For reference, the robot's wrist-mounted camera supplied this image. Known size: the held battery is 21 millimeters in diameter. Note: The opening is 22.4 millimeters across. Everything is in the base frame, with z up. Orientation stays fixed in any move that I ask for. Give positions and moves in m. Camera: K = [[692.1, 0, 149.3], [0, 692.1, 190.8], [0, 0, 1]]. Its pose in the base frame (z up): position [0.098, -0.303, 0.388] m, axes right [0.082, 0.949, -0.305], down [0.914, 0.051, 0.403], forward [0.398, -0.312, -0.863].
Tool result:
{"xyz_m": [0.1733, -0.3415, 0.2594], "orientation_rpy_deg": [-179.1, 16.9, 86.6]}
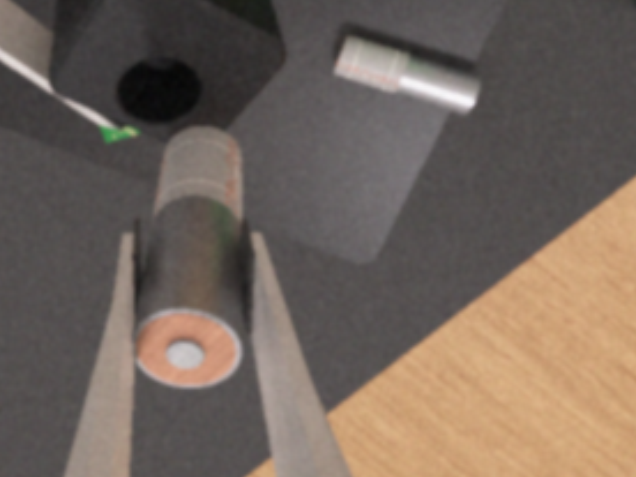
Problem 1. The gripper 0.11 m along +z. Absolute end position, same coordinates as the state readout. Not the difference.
[0.1733, -0.3415, 0.3694]
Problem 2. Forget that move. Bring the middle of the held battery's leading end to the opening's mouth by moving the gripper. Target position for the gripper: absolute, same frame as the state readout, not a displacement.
[0.1552, -0.3526, 0.2584]
